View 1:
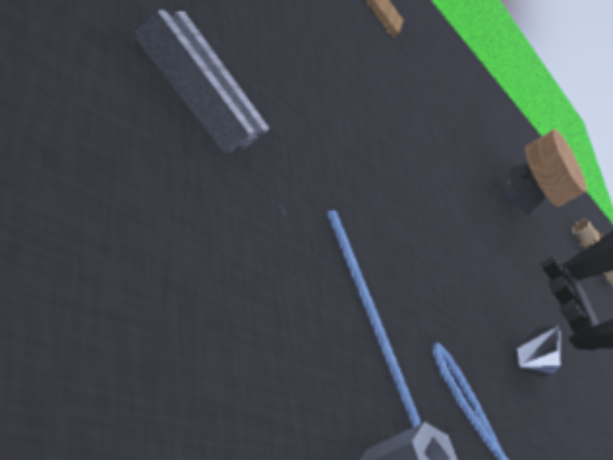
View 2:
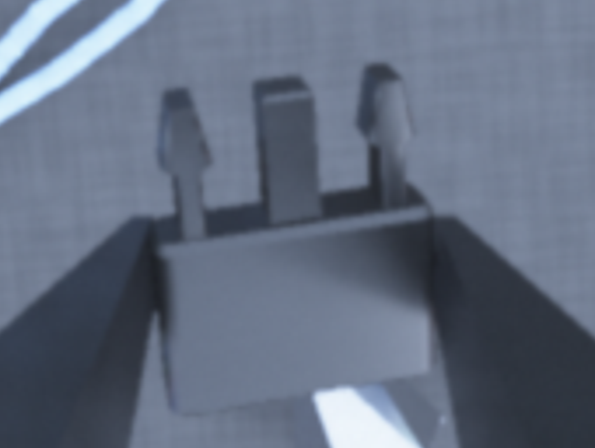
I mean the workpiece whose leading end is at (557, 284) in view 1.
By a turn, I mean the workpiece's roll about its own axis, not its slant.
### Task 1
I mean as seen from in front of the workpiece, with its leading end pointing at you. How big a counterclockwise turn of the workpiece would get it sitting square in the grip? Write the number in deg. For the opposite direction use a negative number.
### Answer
-12
